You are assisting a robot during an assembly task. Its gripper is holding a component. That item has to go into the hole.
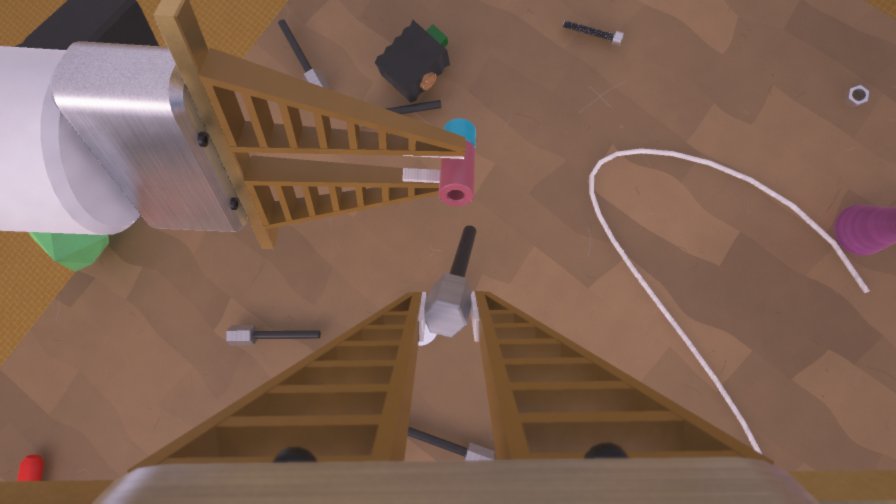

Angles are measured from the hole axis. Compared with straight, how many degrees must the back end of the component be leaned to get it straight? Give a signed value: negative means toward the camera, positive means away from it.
+30°

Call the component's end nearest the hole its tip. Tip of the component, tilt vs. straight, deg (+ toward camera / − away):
-30°

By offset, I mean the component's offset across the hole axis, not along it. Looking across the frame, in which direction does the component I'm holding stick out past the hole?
To the right.

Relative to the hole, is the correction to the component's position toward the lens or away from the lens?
Toward the lens

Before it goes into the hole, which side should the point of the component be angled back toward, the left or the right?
It should be angled back toward the left.

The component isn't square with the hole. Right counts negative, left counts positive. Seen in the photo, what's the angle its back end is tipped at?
7°
